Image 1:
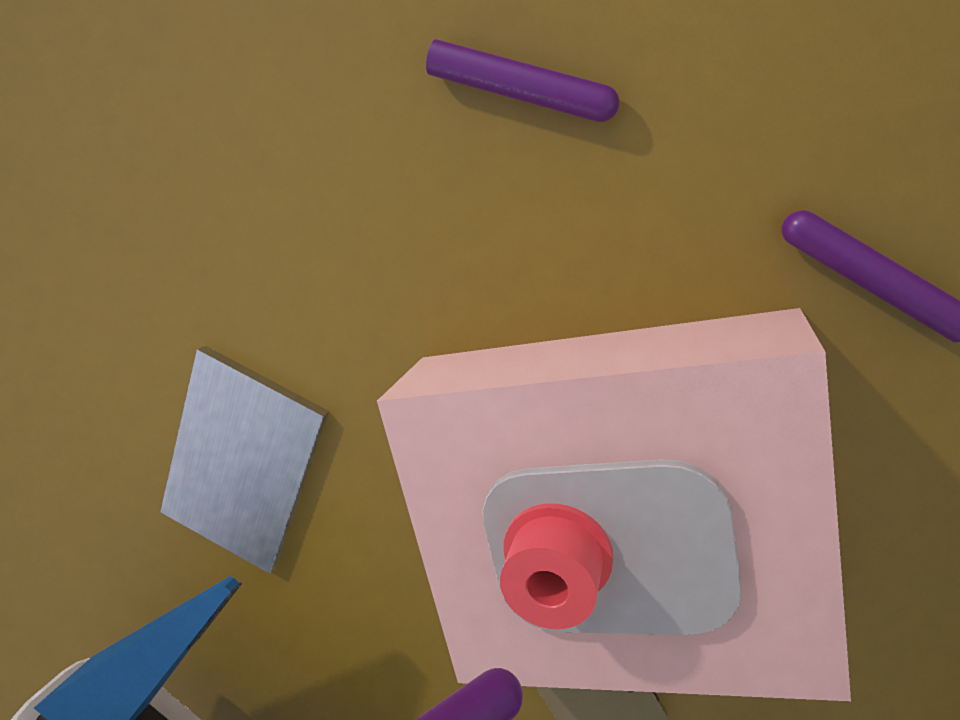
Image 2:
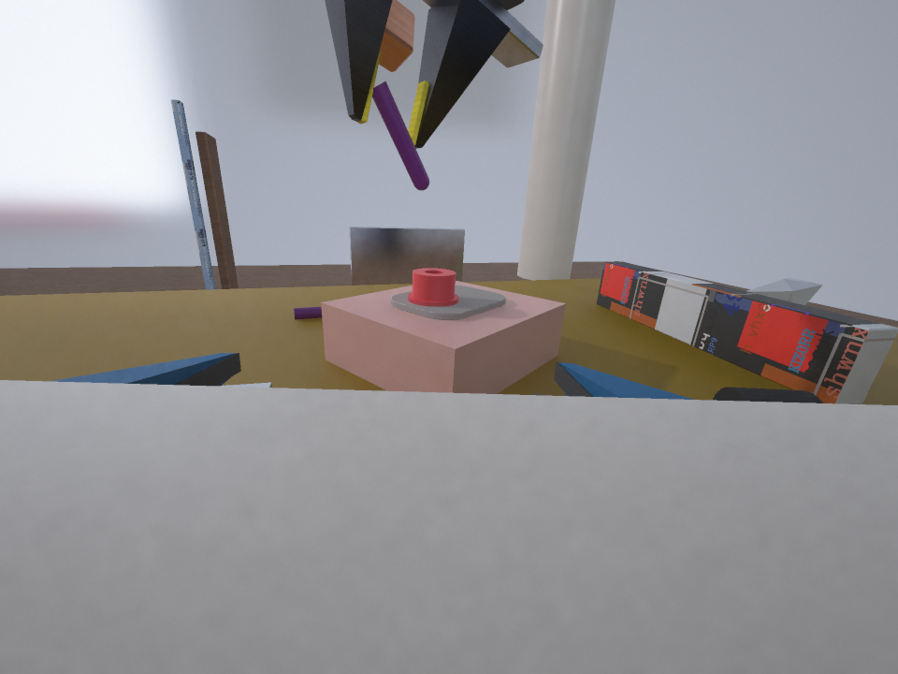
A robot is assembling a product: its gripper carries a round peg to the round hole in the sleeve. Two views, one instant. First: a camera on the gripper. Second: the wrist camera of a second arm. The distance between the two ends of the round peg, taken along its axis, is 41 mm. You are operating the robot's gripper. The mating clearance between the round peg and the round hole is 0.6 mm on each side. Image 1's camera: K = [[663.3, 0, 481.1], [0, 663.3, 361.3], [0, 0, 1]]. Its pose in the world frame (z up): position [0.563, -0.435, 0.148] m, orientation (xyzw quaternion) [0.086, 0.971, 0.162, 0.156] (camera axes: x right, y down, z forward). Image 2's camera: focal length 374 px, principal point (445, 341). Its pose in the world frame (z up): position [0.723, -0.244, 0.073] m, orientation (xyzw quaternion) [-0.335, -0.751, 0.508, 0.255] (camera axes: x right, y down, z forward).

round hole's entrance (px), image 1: (547, 589)
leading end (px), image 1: (515, 682)
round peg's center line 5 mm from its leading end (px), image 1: (489, 701)
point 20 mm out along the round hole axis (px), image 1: (525, 666)
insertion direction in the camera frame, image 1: [0.27, -0.34, 0.90]
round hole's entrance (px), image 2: (434, 271)
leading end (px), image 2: (424, 189)
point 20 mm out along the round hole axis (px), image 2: (435, 224)
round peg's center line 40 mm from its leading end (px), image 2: (378, 87)
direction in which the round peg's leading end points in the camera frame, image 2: [0.40, 0.71, 0.57]
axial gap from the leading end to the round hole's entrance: 33.7 mm
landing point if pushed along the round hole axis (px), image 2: (423, 267)
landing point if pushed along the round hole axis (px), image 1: (556, 544)
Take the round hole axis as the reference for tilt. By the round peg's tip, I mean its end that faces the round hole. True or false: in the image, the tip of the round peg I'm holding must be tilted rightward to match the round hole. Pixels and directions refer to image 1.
False
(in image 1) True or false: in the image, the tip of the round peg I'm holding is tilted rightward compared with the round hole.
True
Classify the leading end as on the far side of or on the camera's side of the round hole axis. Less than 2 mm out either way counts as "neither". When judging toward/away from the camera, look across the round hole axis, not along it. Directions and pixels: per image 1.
camera's side
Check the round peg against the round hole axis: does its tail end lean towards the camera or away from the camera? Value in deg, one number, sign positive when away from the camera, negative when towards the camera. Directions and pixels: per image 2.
-17
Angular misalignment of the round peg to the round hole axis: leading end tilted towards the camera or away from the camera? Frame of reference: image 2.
away
